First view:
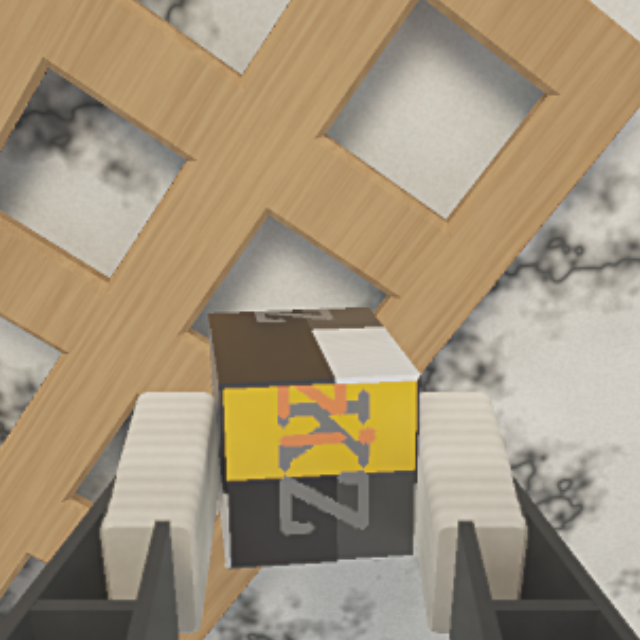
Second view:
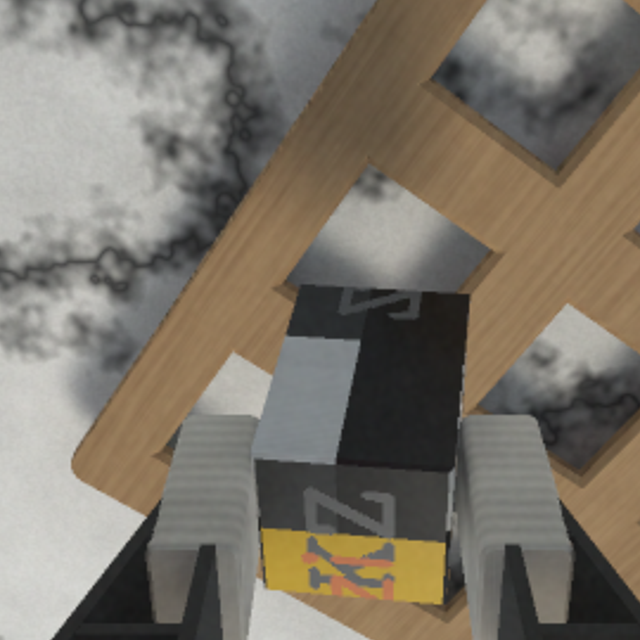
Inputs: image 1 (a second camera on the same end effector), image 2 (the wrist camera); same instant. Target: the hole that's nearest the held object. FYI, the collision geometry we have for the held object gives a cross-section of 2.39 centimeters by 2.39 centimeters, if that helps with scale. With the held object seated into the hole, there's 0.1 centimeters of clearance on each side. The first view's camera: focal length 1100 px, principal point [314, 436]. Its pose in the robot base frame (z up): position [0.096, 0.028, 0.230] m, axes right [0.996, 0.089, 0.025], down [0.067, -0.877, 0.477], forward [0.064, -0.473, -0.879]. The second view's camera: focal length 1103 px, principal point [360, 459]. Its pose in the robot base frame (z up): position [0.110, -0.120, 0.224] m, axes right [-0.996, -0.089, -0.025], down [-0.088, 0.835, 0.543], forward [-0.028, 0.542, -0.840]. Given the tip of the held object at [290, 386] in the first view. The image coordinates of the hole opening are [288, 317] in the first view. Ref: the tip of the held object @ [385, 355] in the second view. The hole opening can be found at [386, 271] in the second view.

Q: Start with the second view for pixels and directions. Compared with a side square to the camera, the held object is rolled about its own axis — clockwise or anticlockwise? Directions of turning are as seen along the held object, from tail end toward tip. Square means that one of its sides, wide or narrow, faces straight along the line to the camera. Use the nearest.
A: Anticlockwise
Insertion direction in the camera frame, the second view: [0.02, -0.54, 0.84]

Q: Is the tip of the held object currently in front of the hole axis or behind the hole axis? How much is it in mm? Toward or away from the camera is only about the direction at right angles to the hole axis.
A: Behind, 0.8 mm
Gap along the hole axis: 29.5 mm
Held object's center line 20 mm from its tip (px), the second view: [369, 444]

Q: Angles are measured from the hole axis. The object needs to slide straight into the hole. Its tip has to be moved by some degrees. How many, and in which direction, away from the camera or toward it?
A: 9 degrees, away from the camera.

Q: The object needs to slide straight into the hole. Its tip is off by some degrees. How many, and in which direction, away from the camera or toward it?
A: 9 degrees, toward the camera.
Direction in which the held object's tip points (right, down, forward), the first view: [-0.12, -0.33, 0.93]
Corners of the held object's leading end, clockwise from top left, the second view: [305, 285], [466, 294], [458, 421], [311, 410]
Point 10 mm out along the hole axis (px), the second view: [386, 295]
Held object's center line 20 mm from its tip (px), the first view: [305, 429]
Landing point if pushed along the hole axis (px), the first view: [289, 313]

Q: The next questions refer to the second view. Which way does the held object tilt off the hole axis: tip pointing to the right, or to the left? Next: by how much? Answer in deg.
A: Right, 6°

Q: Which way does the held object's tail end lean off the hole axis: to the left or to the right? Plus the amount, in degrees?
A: Left, 6°

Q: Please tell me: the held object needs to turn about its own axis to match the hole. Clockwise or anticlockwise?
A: Clockwise

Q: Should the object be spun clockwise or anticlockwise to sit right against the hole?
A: clockwise
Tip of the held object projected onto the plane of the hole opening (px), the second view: [386, 275]
